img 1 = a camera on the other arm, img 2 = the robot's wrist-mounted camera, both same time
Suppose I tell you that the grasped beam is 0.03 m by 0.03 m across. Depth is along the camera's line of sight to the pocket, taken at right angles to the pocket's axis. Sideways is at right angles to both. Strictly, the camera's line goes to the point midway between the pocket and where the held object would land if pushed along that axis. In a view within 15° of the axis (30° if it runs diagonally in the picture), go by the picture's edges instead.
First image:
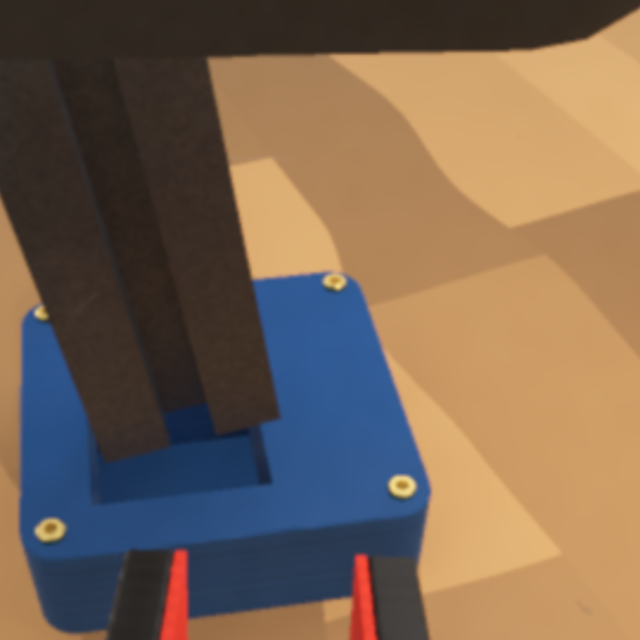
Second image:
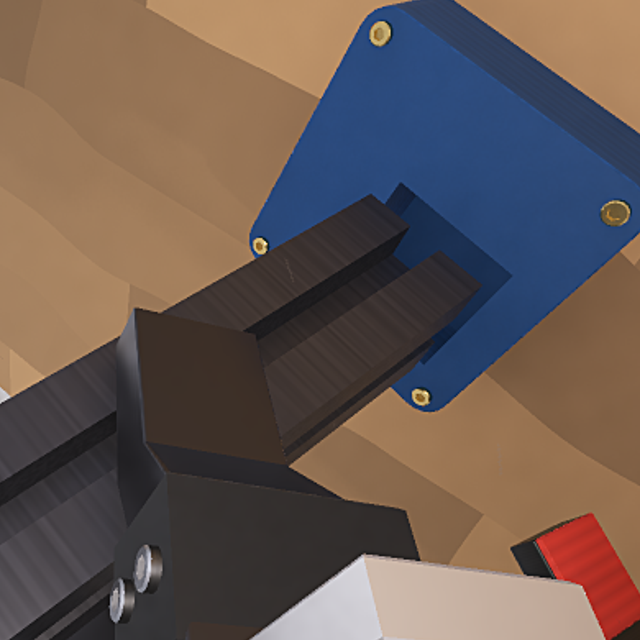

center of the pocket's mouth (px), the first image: (174, 430)
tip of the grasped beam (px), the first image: (181, 383)
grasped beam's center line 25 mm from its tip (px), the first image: (147, 267)
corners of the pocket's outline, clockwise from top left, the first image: (84, 382), (247, 364), (272, 483), (91, 506)
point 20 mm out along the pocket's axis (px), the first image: (165, 347)
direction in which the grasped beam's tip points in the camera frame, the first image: [0.16, 0.67, 0.72]
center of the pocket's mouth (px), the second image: (412, 277)
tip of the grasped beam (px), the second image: (392, 286)
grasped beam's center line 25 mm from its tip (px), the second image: (319, 335)
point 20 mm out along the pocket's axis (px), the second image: (367, 308)
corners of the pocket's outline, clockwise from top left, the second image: (400, 181), (513, 275), (423, 365), (330, 279)
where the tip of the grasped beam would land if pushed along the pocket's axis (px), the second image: (416, 270)
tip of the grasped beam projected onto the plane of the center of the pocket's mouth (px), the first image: (185, 427)

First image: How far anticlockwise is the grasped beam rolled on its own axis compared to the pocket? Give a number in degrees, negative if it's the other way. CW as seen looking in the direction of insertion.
3

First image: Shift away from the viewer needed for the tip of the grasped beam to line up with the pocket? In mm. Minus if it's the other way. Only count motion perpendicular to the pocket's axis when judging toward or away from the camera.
-0.5

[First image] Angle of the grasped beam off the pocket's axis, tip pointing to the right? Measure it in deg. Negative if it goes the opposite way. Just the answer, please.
8

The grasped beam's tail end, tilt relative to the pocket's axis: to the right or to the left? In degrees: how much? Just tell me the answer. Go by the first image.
8° left

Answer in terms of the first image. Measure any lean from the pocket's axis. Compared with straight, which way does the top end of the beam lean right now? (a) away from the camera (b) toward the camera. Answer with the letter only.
a

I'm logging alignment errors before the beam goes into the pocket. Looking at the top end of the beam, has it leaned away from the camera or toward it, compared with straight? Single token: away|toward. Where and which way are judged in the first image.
away

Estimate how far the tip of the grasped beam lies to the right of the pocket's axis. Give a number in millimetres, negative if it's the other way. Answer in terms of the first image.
2.1

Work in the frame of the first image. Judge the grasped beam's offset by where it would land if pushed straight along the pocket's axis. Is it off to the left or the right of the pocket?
right

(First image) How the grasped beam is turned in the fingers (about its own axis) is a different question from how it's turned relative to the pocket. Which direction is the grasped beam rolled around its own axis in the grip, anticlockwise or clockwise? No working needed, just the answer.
anticlockwise
